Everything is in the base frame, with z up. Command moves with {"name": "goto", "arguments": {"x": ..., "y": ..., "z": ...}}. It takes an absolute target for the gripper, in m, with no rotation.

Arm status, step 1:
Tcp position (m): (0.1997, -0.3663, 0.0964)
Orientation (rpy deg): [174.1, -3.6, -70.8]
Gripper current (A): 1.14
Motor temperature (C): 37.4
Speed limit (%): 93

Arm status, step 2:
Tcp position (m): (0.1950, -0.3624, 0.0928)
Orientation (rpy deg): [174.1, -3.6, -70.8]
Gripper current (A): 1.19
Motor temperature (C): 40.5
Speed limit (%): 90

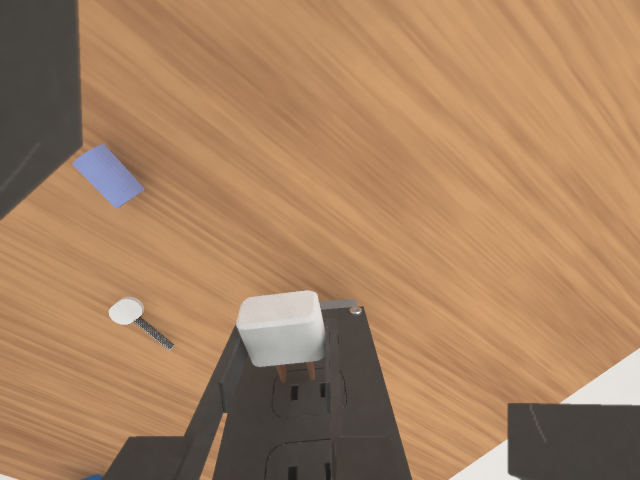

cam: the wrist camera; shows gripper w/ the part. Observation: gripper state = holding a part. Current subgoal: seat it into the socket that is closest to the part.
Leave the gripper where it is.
{"name": "goto", "arguments": {"x": 0.1950, "y": -0.3624, "z": 0.0928}}
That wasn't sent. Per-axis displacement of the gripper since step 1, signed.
(-0.0047, 0.0039, -0.0036)
